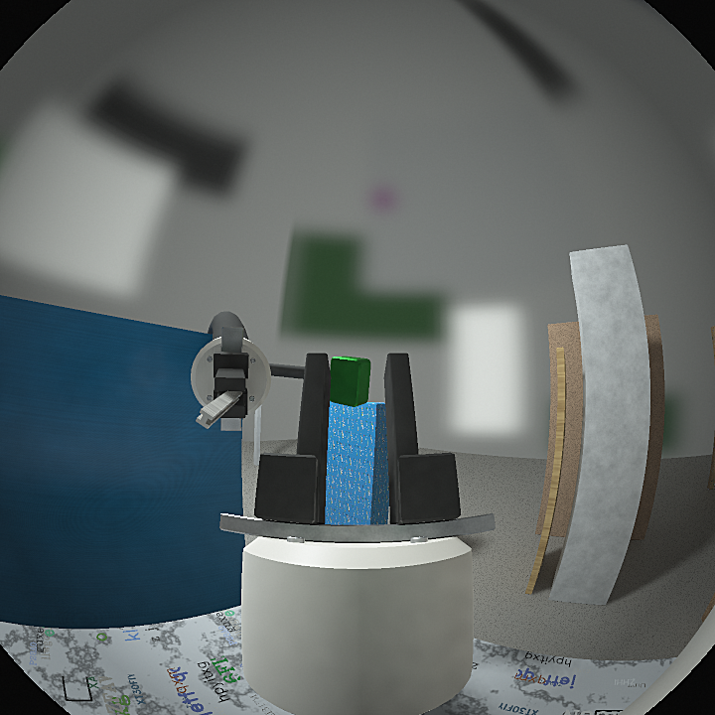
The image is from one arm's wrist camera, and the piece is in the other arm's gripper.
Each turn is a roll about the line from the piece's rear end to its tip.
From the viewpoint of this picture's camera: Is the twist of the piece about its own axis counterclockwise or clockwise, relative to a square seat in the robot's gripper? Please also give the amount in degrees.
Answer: 28° clockwise
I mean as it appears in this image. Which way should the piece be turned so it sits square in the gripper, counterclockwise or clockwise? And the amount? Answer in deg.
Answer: 28° counterclockwise
